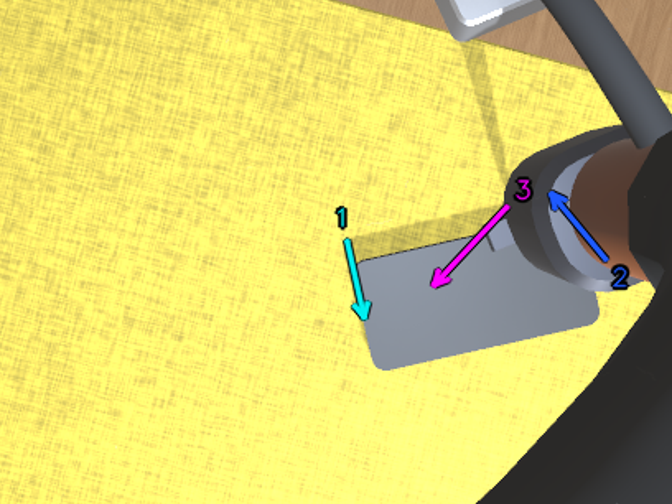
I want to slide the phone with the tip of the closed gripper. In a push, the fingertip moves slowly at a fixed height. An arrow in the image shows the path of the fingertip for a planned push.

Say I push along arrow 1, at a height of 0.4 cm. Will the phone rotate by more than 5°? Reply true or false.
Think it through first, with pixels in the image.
The push goes from (347, 240) to (364, 317).
In the image, it goes mostly down.
The center of mass is at (474, 292).
The push's line passes left of the center of mass.
Pushing down, left of the center of mass, turns it counterclockwise.
Answer: true
